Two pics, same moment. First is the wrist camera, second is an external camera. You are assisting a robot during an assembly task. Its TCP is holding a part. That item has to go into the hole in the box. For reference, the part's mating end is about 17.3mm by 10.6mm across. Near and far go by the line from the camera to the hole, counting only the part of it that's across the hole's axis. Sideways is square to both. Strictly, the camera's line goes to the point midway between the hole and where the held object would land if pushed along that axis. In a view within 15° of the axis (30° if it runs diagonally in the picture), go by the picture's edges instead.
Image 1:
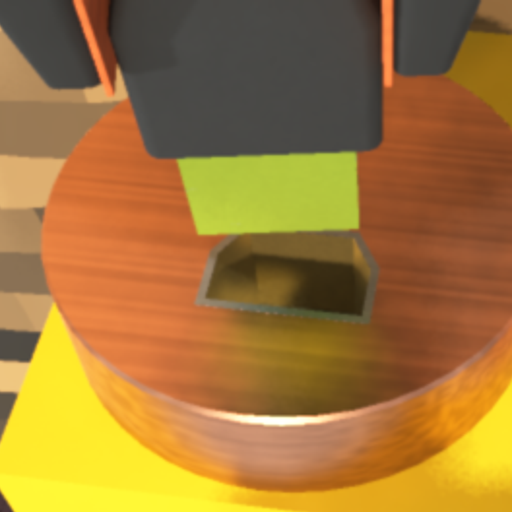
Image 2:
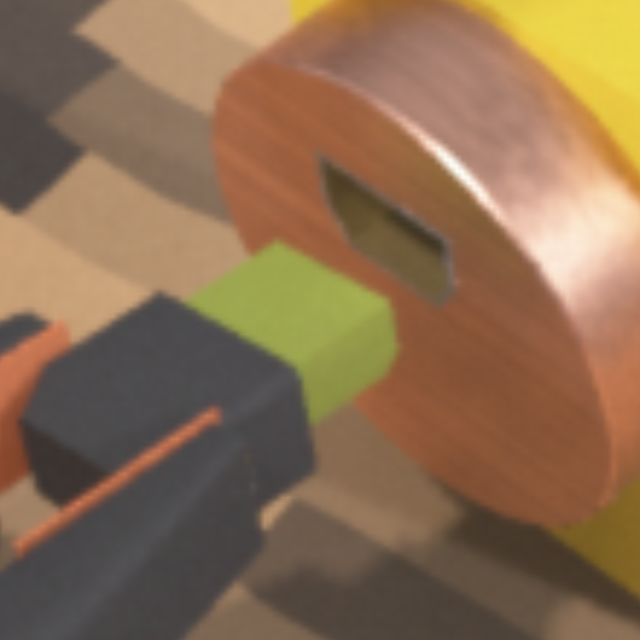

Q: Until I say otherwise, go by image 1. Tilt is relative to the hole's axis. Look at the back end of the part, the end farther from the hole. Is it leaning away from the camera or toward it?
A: Toward it

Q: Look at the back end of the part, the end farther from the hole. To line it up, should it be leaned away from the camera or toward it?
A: Away

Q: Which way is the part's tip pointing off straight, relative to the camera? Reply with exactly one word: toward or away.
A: away

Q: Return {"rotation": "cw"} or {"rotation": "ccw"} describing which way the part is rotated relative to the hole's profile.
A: {"rotation": "ccw"}

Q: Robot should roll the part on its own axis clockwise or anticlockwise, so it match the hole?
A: clockwise

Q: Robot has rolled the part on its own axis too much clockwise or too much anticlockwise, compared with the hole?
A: anticlockwise

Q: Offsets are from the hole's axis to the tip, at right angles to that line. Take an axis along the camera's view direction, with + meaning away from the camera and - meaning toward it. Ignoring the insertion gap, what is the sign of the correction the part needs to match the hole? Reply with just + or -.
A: -

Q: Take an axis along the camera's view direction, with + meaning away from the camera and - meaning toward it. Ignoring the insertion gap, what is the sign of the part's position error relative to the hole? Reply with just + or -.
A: +

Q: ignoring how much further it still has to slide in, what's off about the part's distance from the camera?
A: it's too far
